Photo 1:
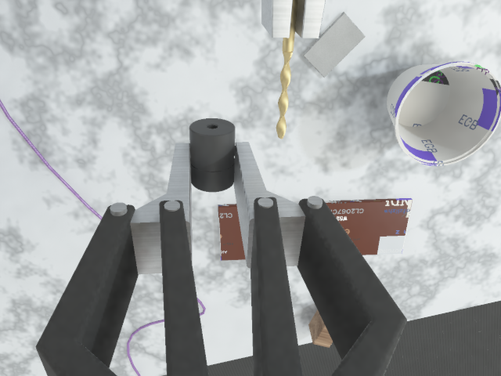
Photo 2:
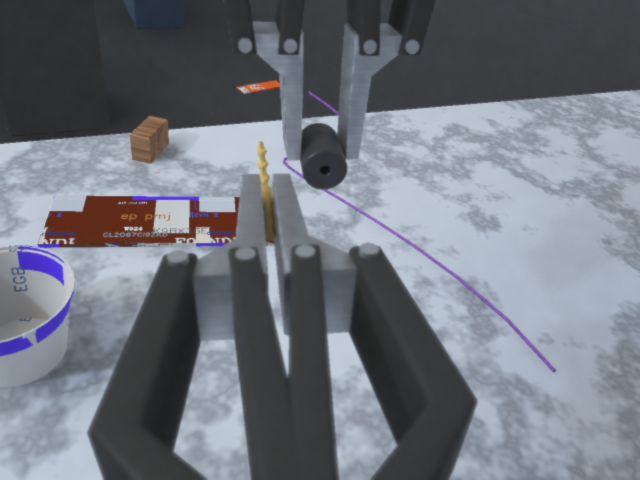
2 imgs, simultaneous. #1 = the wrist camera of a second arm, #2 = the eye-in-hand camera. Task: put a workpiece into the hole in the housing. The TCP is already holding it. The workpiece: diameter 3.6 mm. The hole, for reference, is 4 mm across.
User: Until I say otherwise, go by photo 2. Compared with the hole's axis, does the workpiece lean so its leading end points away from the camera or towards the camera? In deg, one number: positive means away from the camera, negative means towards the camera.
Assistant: 0
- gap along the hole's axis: 0.0002 m
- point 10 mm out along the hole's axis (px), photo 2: [329, 184]
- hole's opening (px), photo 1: [212, 126]
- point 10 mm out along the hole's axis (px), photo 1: [212, 100]
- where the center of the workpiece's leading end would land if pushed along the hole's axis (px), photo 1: [280, 137]
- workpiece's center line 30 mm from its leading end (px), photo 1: [287, 51]
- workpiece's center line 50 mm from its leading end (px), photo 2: [268, 226]
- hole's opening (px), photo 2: [325, 170]
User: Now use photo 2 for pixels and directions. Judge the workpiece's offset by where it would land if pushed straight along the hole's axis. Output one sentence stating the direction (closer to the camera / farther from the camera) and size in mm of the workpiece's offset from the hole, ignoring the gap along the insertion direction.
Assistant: The workpiece is 15.5 mm closer to the camera.
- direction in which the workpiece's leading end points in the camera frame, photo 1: [-0.04, 0.86, 0.51]
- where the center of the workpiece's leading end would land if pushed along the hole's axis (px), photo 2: [261, 145]
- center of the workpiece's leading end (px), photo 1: [280, 137]
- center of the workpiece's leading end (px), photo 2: [261, 145]
